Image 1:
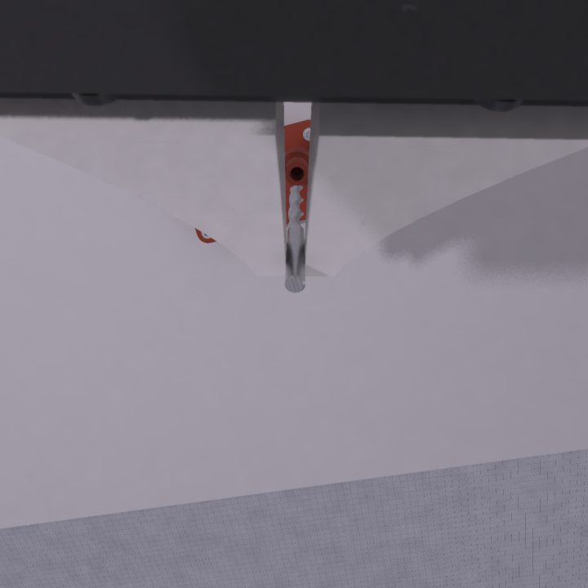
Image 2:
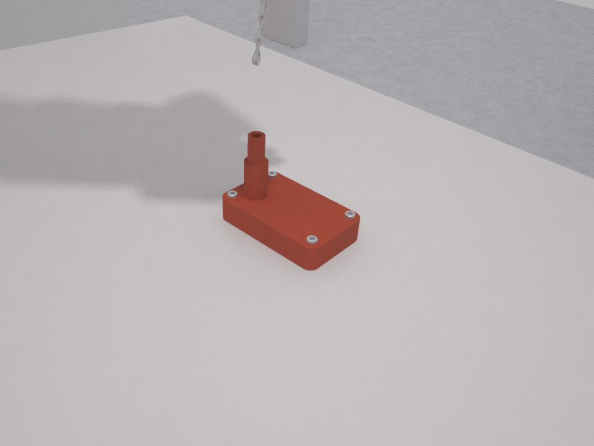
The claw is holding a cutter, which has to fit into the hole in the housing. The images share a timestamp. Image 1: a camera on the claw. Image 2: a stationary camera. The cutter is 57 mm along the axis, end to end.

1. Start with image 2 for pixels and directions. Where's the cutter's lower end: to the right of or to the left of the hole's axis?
left
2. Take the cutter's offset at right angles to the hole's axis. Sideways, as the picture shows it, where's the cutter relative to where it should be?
Too far left
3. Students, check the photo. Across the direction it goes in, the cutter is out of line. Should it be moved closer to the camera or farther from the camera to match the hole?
Farther
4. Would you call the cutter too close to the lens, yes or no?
Yes
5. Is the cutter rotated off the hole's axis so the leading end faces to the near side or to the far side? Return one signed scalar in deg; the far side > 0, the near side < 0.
-5
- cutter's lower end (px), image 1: (296, 188)
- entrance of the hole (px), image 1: (297, 174)
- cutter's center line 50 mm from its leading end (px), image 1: (295, 267)
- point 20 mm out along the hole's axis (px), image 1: (296, 183)
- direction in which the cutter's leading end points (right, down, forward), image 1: [0.01, -0.51, 0.86]
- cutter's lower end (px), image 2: (255, 64)
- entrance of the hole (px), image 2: (256, 135)
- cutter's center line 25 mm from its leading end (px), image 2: (263, 10)
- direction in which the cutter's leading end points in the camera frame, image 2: [-0.18, 0.85, 0.49]
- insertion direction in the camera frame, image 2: [-0.05, 0.81, 0.58]
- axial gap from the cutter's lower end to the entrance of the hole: 37.7 mm
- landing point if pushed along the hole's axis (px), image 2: (254, 135)
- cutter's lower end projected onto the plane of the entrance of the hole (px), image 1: (297, 170)
